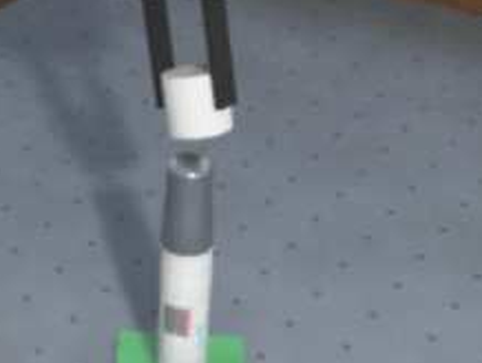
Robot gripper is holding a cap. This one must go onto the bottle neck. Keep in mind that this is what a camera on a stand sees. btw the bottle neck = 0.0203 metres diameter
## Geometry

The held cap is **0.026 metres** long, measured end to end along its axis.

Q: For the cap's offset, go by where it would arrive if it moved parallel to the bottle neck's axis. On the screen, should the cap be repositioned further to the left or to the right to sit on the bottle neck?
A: It should be repositioned further to the left.
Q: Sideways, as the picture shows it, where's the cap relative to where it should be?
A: Too far right
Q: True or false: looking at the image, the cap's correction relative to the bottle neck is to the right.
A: False
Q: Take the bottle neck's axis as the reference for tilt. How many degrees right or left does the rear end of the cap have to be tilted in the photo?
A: 9.7° right.
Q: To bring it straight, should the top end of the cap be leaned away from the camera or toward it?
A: Lean it 16.3 degrees toward the camera.
